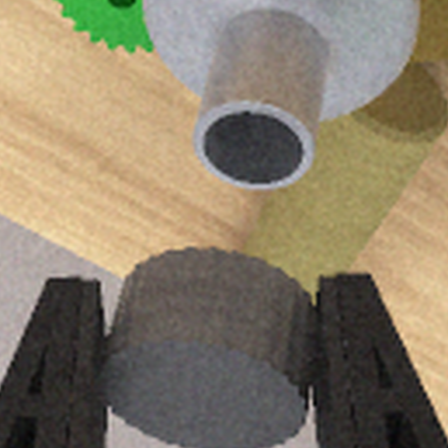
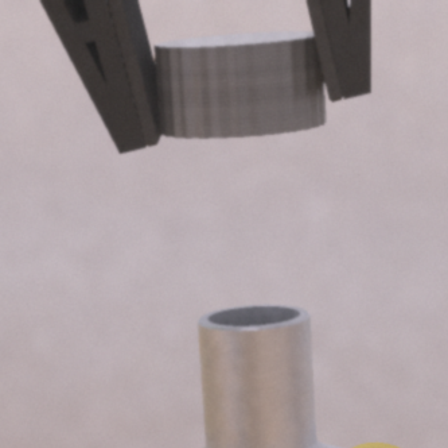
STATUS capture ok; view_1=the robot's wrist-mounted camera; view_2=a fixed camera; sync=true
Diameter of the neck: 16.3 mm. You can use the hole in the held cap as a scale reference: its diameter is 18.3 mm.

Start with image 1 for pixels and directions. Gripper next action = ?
It's lined up and straight, so slide it straight on.
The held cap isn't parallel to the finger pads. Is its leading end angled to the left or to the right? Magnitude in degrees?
right, 10.3°
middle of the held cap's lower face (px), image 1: (219, 311)
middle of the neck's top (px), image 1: (252, 149)
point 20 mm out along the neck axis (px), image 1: (229, 267)
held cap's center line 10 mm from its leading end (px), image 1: (204, 384)
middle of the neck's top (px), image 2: (253, 316)
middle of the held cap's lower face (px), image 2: (242, 127)
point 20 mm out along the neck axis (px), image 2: (245, 177)
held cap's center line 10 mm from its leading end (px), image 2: (238, 55)
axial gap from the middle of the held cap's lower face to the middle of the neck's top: 27.1 mm
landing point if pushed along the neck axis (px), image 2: (253, 317)
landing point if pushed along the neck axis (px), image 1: (252, 145)
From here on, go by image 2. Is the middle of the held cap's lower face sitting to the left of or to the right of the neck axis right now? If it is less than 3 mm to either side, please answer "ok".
ok
